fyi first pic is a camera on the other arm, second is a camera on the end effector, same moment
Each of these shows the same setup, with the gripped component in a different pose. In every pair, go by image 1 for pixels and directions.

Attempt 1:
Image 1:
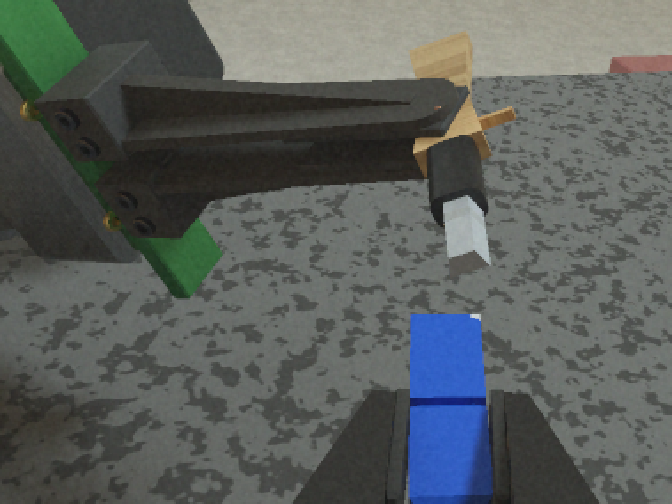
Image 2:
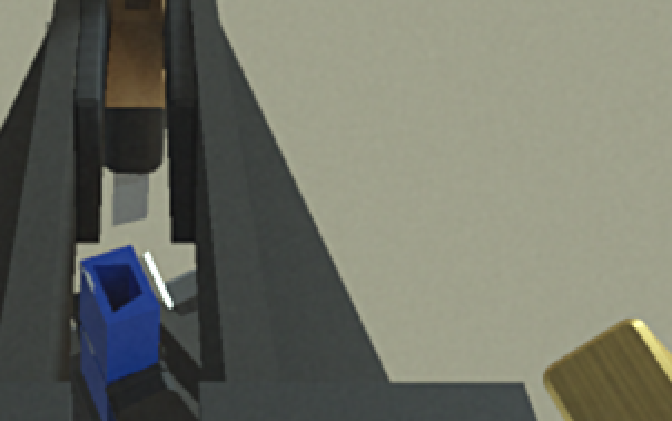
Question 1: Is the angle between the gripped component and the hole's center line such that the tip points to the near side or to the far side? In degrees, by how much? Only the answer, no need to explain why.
1 degree to the near side

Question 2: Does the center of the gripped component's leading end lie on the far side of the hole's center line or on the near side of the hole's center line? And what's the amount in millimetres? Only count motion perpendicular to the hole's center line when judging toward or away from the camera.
2 mm to the near side

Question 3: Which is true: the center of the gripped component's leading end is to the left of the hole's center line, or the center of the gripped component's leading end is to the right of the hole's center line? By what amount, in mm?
4 mm right

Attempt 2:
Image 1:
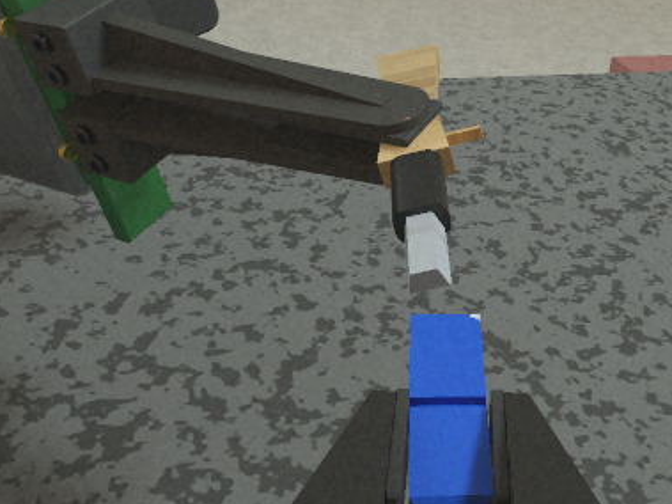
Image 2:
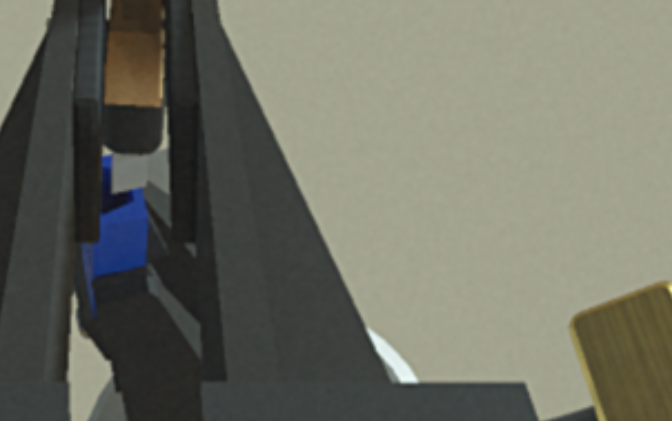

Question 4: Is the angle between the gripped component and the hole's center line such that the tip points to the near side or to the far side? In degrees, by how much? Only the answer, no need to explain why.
1 degree to the near side

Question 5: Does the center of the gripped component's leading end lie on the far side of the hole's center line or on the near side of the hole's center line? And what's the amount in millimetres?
2 mm to the near side

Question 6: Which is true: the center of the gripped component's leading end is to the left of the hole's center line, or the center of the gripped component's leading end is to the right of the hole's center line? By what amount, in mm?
2 mm left

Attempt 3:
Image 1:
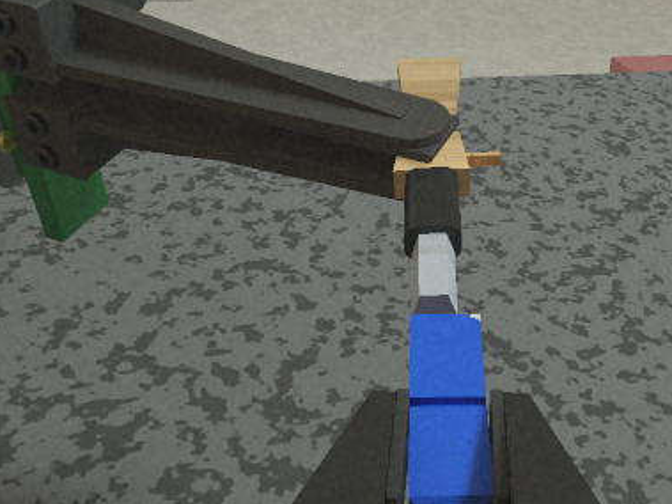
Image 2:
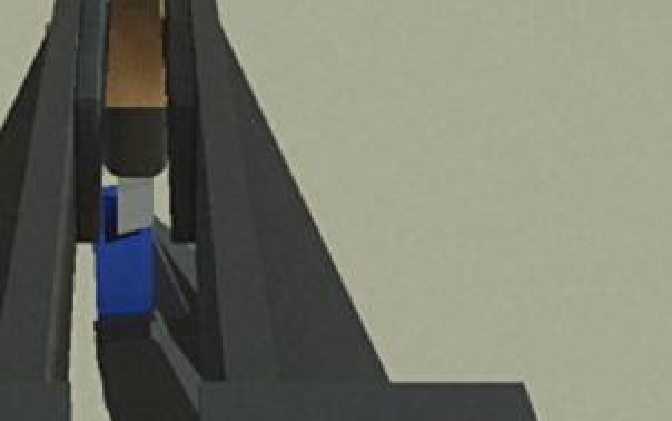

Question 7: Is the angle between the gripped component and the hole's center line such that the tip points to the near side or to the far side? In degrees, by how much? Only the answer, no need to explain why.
0 degrees

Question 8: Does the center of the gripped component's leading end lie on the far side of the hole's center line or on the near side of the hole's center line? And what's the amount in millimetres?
2 mm to the near side

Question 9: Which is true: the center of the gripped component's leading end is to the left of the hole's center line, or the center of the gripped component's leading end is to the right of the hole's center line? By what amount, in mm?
1 mm left

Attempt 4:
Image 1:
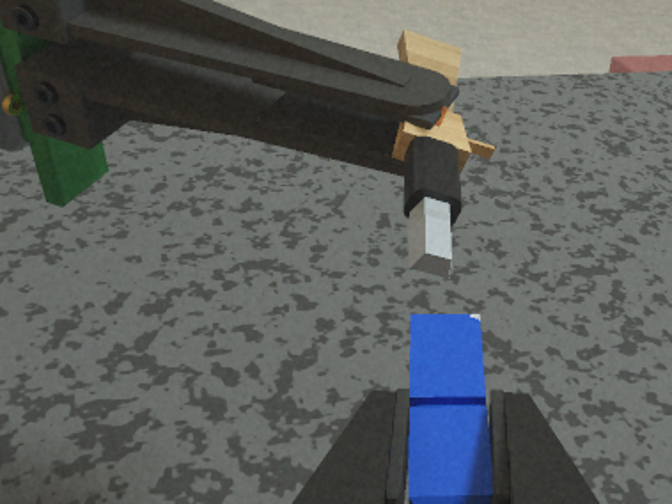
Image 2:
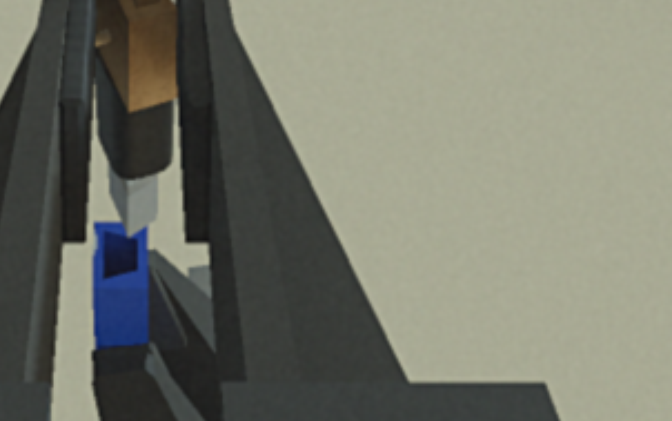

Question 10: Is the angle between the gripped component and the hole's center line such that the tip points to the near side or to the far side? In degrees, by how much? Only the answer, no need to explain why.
0 degrees

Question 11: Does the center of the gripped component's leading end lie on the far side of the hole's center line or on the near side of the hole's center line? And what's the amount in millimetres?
2 mm to the near side

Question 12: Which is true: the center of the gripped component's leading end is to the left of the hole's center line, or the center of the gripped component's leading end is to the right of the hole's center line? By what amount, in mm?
1 mm left

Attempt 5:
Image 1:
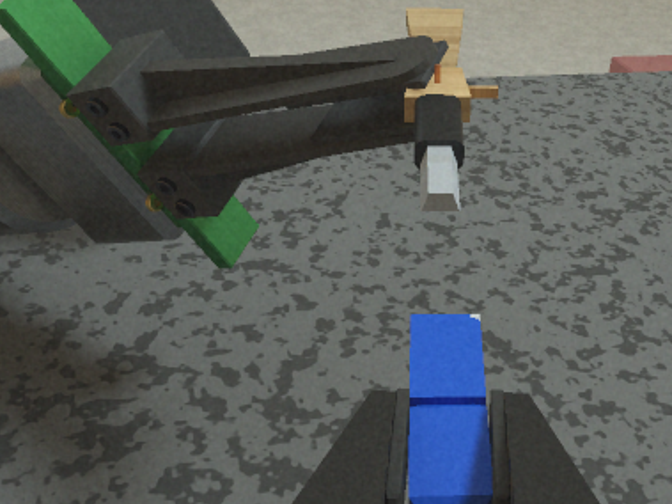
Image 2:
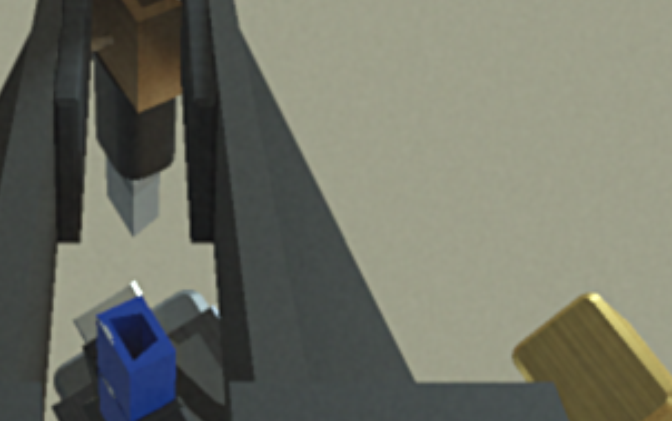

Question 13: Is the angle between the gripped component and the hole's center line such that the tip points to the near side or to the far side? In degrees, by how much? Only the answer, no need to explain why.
0 degrees

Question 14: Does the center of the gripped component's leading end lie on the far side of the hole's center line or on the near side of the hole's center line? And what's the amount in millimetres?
0 mm

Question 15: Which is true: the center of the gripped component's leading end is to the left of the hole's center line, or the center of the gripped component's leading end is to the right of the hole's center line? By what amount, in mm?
0 mm
